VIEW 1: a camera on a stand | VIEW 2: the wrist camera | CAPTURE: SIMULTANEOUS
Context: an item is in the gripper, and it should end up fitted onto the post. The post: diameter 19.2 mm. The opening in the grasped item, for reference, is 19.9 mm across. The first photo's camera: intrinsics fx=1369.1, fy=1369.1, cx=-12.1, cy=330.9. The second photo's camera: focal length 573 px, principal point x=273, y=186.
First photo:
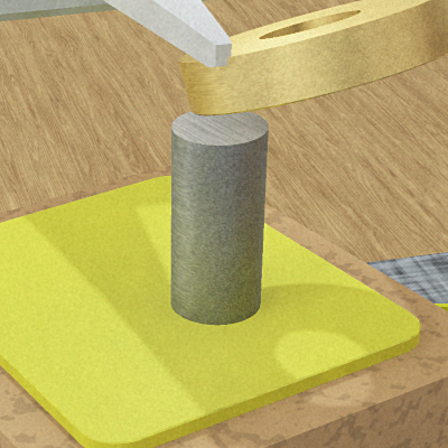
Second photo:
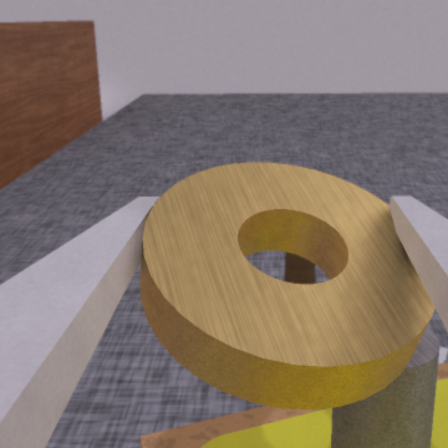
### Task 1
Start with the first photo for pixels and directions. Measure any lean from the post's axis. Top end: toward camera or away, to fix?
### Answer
toward
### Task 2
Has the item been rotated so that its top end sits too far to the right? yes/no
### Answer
no
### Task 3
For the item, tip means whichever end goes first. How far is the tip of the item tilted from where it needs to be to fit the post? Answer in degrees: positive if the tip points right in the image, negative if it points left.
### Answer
+15.2°
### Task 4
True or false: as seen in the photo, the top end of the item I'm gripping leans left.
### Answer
True
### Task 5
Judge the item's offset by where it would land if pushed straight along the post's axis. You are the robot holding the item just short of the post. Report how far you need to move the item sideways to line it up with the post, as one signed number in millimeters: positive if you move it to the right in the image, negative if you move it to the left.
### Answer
-19.3 mm
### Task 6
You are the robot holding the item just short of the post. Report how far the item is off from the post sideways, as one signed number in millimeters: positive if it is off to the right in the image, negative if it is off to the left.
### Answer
+19.3 mm
